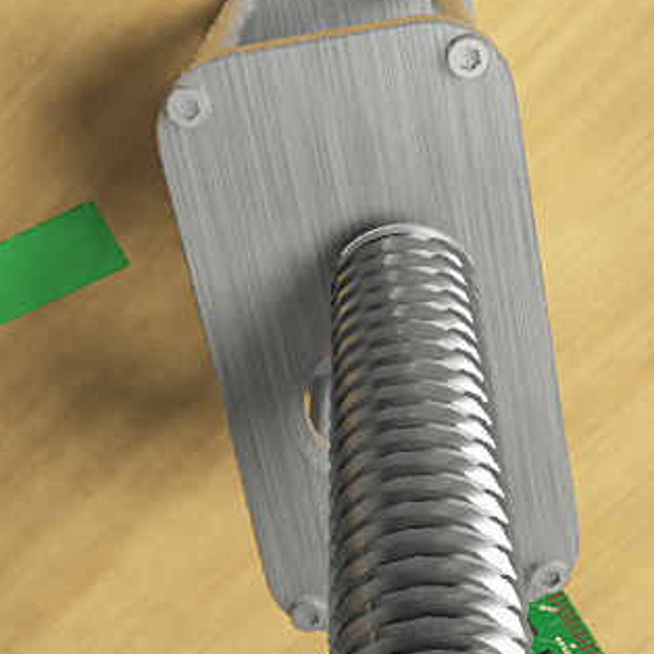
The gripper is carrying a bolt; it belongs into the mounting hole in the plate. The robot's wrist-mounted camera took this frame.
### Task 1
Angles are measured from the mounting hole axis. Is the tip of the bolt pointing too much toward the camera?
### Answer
Yes
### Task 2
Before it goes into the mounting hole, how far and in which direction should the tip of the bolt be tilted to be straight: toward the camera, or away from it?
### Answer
15° away from the camera
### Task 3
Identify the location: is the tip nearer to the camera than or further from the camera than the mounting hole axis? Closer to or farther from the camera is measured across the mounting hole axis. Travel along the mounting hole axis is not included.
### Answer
Nearer
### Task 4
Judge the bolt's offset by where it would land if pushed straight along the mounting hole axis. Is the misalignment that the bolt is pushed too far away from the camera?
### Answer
No
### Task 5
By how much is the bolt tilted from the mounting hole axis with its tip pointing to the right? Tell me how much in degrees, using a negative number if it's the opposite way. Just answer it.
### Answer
0
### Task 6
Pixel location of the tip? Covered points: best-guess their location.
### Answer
(403, 280)
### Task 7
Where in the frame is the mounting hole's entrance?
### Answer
(378, 411)
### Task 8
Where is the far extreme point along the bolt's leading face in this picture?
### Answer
(405, 332)
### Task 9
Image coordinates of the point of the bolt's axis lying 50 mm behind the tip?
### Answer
(424, 575)
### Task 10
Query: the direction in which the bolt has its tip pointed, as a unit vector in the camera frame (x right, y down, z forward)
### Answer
[-0.04, -0.57, 0.82]
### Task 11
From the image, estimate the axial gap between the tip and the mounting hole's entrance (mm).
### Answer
2.4 mm
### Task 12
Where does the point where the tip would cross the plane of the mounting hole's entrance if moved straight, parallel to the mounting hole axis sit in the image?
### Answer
(402, 273)
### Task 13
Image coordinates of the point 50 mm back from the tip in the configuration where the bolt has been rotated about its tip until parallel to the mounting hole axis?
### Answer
(418, 475)
